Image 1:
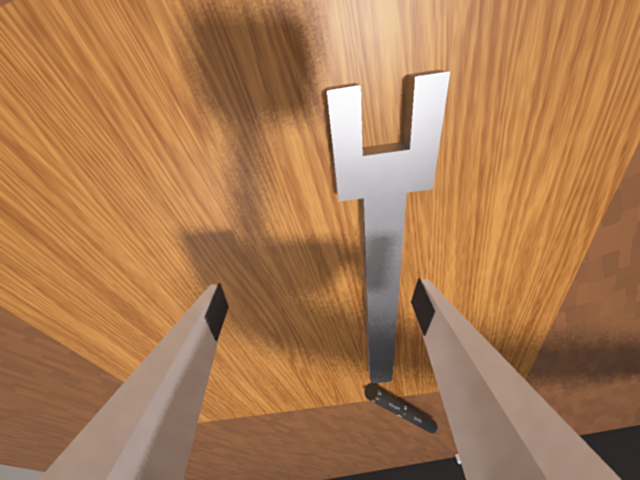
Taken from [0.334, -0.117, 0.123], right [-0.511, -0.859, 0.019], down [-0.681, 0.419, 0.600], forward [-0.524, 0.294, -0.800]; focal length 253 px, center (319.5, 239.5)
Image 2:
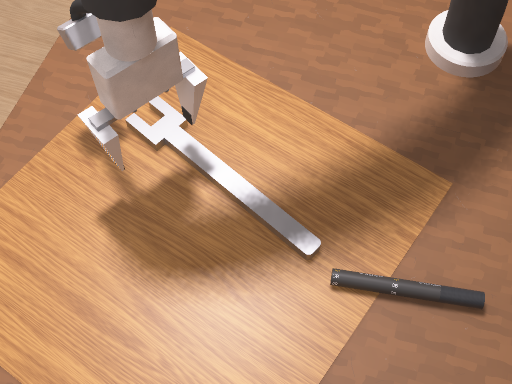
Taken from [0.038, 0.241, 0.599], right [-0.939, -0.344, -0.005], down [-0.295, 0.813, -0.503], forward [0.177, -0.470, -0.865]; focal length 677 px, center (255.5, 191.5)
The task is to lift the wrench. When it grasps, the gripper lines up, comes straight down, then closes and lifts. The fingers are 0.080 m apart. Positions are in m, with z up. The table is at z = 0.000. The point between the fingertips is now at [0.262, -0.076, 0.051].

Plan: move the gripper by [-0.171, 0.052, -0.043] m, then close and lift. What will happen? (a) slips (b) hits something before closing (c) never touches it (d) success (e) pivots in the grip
e
